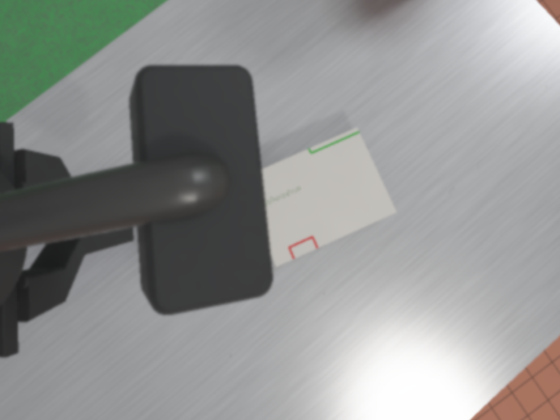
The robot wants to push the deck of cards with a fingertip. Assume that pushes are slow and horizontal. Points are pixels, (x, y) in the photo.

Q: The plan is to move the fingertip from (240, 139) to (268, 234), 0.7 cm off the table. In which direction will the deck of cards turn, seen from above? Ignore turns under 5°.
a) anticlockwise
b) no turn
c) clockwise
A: a
